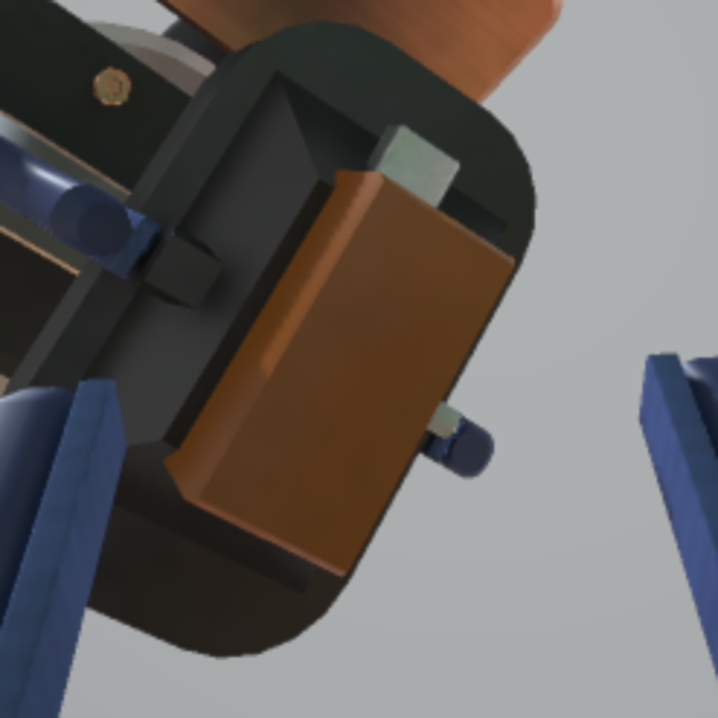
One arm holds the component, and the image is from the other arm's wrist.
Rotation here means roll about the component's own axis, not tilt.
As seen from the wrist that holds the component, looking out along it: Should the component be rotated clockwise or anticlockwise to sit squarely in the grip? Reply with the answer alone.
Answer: Anticlockwise
